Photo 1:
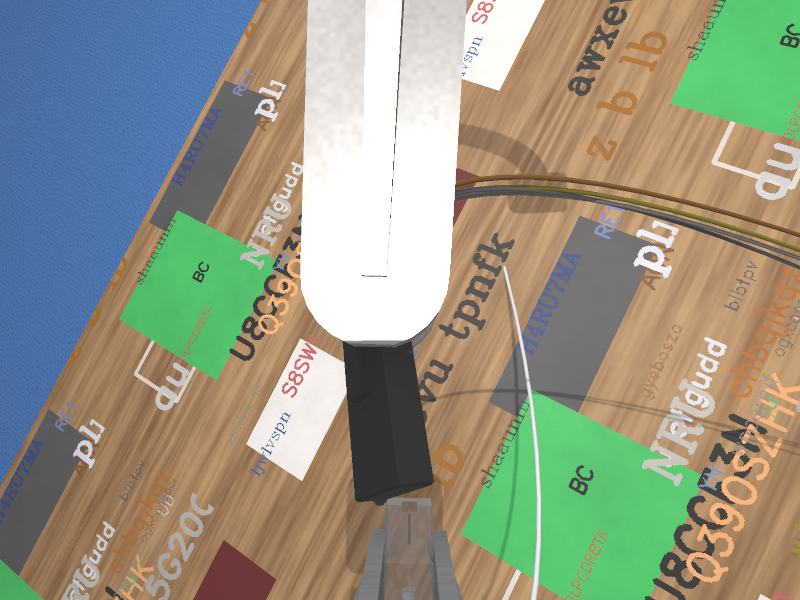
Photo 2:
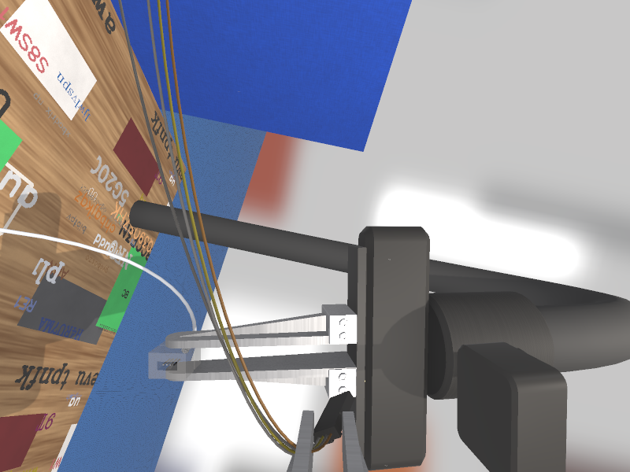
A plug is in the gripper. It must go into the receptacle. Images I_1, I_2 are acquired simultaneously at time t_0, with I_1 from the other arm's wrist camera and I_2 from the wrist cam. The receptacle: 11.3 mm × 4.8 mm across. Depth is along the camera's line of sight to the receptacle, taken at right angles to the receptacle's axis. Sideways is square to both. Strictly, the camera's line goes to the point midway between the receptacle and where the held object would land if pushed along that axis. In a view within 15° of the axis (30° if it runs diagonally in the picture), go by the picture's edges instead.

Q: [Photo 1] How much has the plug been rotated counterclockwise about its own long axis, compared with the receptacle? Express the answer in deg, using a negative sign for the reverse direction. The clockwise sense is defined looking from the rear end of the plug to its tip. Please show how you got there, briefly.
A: Across its tip, its midline runs from [375, 495] to [409, 492]
Matched to the receptacle, that would run from [373, 497] to [411, 491]
So it's rolled about 32° counterclockwise
So: +32
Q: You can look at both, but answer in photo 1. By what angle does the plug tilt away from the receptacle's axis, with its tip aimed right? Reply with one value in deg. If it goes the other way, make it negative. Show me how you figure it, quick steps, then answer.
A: Tip at [392, 494]
10 mm back along its center line: [382, 409]
If it were straight, that would be at [393, 405]
The difference has a component of 12.1 px left
At about 8.09 px/mm, that's 12.1 / 8.09 = 1.5 mm
Its rear end leans asin(1.5 / 10) = 9° that way, so its tip points right
So: +9
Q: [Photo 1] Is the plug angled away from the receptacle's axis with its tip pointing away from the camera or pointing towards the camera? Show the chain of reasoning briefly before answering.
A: If it were straight, the plug would be seen about 77° from end-on
It's seen about 95° from end-on
Its rear end leans 95 - 77 = 18° away from the camera, so its tip points towards the camera
So: towards
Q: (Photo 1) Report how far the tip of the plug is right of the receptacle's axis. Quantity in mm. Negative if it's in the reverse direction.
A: -2.9
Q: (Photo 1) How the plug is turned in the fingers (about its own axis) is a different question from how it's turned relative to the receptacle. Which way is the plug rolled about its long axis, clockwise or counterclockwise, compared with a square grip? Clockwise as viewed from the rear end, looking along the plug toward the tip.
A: counterclockwise
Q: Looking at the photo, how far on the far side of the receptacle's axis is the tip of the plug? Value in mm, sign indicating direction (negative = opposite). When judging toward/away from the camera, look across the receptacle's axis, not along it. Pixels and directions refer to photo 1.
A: -94.9
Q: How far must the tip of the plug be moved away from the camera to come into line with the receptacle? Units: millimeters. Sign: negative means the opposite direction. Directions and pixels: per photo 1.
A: +94.9
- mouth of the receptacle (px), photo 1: [409, 506]
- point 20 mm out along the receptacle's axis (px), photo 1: [409, 440]
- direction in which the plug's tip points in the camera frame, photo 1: [0.13, 0.87, -0.48]
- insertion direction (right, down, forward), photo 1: [-0.01, 0.98, -0.18]
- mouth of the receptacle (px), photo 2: [167, 366]
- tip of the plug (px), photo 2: [342, 397]
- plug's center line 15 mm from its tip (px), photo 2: [332, 419]
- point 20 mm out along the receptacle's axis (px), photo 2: [148, 382]
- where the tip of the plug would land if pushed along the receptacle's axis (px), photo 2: [340, 373]
